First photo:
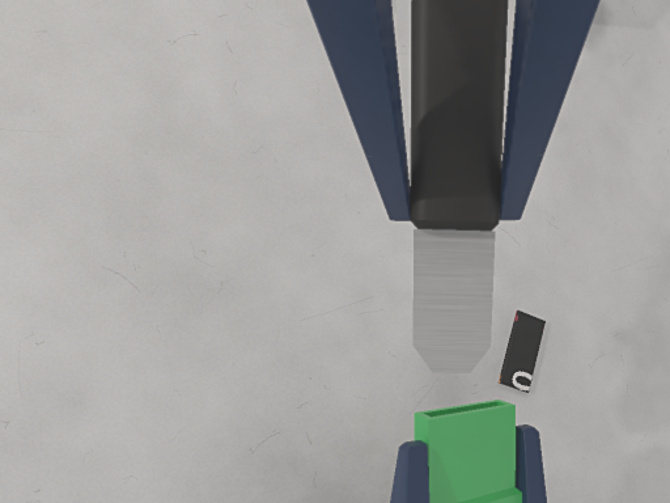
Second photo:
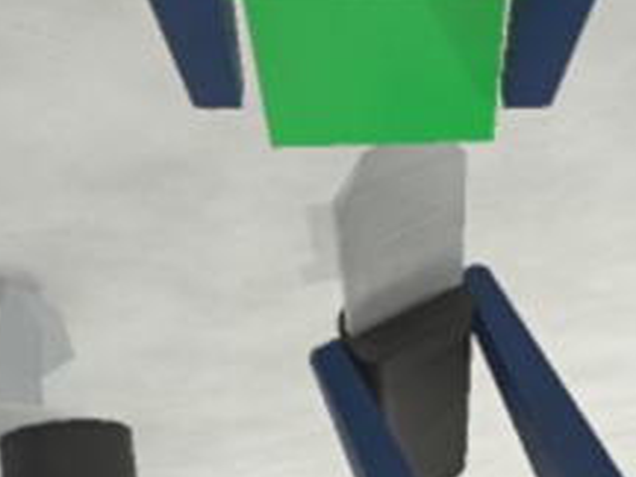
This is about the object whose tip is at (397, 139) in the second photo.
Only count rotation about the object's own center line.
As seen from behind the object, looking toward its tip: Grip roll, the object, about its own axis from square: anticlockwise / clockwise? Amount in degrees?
Anticlockwise, 1 deg

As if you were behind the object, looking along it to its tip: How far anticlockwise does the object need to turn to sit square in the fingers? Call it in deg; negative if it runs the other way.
-1
